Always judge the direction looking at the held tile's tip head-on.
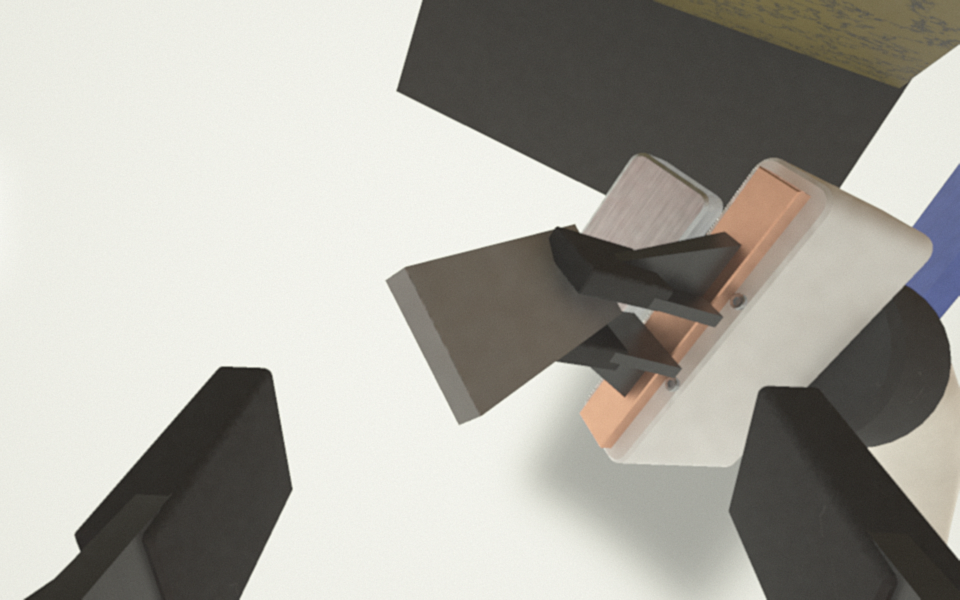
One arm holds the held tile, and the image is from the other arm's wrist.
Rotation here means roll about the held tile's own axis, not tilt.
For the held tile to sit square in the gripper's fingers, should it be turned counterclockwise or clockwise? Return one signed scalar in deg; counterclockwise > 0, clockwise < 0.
+28
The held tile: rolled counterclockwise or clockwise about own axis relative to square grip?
Clockwise
